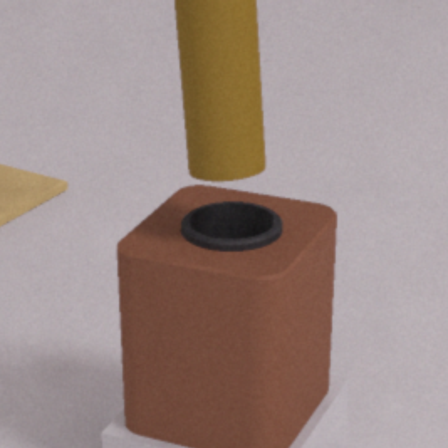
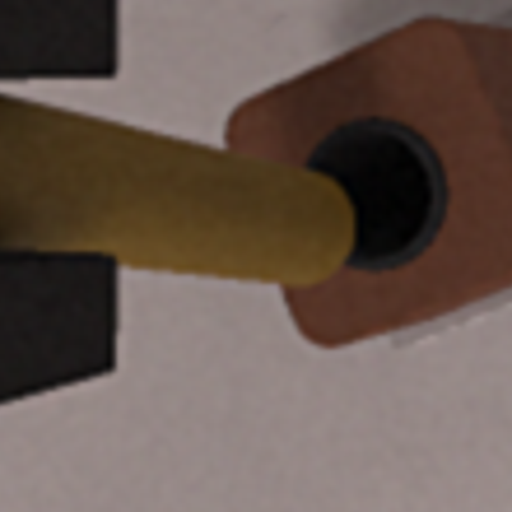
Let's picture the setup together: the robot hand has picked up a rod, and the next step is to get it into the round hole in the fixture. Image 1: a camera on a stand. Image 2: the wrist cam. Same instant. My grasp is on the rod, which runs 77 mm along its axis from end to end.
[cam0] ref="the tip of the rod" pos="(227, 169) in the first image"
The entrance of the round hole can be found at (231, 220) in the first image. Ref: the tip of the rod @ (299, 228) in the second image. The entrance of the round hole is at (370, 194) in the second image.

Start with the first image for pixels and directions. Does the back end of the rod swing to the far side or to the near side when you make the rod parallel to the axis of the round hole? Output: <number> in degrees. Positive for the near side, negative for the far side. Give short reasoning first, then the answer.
Tip at (227, 169)
20 mm back along its center line: (217, 33)
If it were straight, that would be at (227, 36)
The difference has a component of 3.6 px to the far side
At about 2.1 px/mm, that's 3.6 / 2.1 = 1.7 mm
Its back end leans asin(1.7 / 20) = 5° that way, so its tip points to the near side
Answer: 5
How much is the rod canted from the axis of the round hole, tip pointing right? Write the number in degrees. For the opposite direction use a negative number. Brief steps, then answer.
Tip at (227, 169)
20 mm back along its center line: (217, 33)
If it were straight, that would be at (227, 36)
The difference has a component of 9.7 px left
At about 7.06 px/mm, that's 9.7 / 7.06 = 1.4 mm
Its back end leans asin(1.4 / 20) = 4° that way, so its tip points right
Answer: 4
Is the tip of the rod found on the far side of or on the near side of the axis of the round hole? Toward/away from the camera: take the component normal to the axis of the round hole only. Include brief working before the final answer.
The first image: tip at (227, 169), round hole at (231, 220)
The second image: tip at (299, 228), round hole at (370, 194)
Let g be the gap along the axis, d the offset away from the first image's camera, and s the offset to the right in the first image
s ≈ -0.7 mm
In the first image it looks 7.6 mm out along the axis: 0.91 g + 0.41 d = 7.6
In the second image it looks 7.4 mm out along the axis: 0.32 g - 0.73 d - 0.61 s = 7.4
Solving: g = 10.6 mm, d = -4.9 mm
Answer: near side
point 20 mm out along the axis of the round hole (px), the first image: (231, 96)
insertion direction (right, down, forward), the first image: [0.03, 0.85, 0.53]
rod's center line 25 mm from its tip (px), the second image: (204, 211)
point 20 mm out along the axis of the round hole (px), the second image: (303, 202)
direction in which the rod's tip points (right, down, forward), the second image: [0.49, 0.10, 0.86]
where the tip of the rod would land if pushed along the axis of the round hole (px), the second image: (335, 223)
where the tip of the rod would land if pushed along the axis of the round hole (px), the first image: (227, 234)
